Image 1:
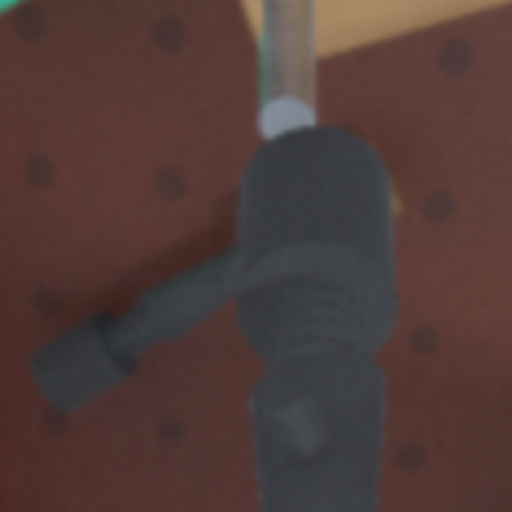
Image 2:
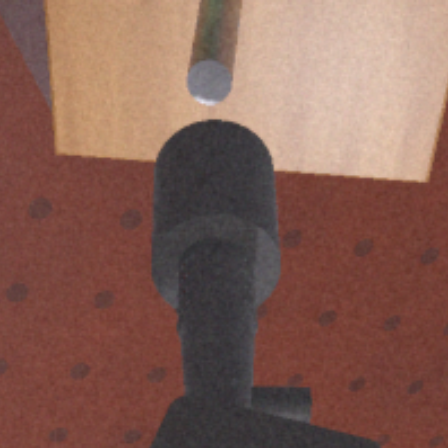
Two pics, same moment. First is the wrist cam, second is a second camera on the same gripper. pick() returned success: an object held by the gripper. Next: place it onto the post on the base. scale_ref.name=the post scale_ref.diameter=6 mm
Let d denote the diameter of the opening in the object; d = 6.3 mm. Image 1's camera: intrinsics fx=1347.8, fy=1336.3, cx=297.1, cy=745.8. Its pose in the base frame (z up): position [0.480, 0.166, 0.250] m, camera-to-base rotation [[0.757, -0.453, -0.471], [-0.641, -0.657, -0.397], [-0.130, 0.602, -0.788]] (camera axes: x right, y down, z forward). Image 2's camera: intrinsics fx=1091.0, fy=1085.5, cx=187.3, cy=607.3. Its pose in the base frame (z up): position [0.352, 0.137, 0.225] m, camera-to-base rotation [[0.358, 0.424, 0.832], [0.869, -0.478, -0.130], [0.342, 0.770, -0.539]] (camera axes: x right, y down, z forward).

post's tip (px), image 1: (287, 122)
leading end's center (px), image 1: (315, 193)
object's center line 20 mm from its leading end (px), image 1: (316, 323)
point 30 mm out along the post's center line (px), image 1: (286, 325)
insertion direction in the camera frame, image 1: [0.00, -0.88, 0.48]
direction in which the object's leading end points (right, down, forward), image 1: [0.00, -0.83, 0.56]
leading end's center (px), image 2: (213, 173)
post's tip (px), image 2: (209, 82)
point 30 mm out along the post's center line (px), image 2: (188, 220)
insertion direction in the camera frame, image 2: [0.09, -0.81, 0.58]
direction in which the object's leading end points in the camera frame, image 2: [0.00, -0.83, 0.56]
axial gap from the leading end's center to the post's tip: 15 mm
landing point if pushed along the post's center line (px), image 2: (222, 109)
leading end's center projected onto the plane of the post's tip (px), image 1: (314, 98)

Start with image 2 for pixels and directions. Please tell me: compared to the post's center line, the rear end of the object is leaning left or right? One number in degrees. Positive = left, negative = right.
-5

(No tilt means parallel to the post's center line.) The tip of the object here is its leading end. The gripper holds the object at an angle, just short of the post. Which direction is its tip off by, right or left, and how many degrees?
Left, 5 degrees

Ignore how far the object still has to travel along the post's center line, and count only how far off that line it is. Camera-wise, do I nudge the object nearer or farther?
nearer

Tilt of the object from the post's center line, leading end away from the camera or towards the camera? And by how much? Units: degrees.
1° towards
